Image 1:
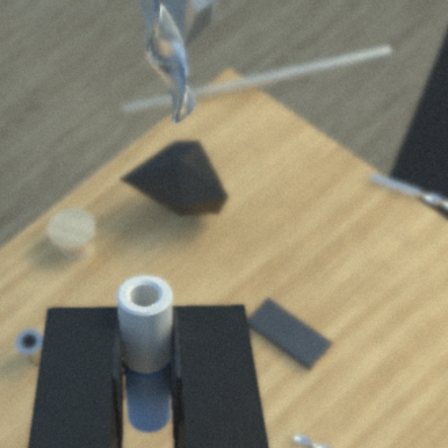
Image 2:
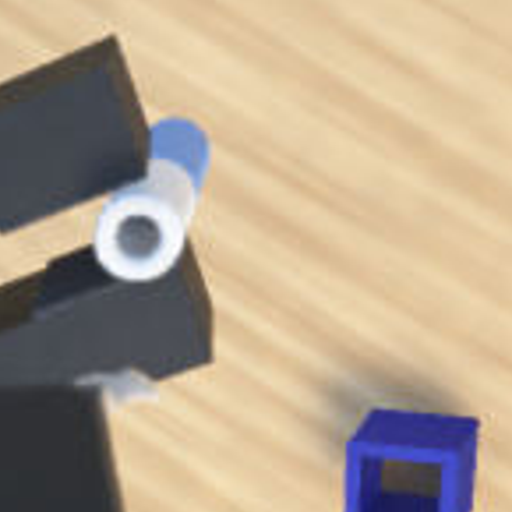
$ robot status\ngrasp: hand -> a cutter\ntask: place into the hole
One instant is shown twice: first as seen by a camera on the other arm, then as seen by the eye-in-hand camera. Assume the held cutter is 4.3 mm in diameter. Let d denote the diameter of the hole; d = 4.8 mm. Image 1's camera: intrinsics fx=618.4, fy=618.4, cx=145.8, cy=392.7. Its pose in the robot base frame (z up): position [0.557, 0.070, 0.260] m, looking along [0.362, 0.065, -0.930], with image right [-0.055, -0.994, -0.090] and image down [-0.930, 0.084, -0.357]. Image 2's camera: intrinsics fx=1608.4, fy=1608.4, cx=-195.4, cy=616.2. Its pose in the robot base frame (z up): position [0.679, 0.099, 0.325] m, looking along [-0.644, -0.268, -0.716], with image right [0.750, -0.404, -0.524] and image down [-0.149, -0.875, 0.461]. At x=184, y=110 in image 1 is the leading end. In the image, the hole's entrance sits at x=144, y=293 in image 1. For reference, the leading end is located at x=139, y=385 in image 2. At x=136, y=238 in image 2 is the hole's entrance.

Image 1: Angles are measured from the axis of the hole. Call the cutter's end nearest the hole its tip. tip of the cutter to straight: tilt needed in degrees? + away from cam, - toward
-16°
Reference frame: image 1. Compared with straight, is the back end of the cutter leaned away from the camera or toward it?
Toward the camera
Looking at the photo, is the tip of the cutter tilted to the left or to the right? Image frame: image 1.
To the right.
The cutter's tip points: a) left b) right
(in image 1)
b
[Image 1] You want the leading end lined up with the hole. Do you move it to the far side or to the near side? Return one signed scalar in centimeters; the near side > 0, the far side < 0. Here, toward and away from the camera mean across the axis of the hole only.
+0.2
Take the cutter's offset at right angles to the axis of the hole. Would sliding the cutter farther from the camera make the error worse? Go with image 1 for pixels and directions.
Yes
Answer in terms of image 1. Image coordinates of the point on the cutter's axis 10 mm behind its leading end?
x=162, y=41
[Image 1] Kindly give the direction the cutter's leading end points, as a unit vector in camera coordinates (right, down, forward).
[0.29, 0.32, 0.90]
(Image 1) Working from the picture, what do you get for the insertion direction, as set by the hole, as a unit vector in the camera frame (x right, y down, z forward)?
[0.02, 0.58, 0.82]
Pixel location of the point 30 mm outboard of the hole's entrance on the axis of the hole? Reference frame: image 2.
x=93, y=338
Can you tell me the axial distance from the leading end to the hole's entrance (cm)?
2.9 cm
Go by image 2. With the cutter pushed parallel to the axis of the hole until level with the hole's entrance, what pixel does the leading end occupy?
x=174, y=282
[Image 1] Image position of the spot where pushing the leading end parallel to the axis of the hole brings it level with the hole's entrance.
x=179, y=283
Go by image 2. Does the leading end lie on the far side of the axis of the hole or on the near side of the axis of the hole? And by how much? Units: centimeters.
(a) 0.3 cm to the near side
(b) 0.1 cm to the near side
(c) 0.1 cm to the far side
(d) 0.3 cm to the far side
d
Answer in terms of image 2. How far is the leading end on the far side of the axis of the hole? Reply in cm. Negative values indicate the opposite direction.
+0.3
